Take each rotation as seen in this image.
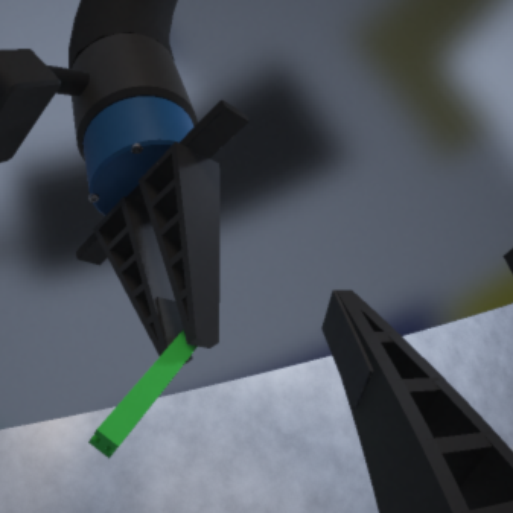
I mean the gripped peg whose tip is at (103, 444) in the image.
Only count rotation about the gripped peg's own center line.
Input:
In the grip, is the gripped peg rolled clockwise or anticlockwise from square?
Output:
anticlockwise
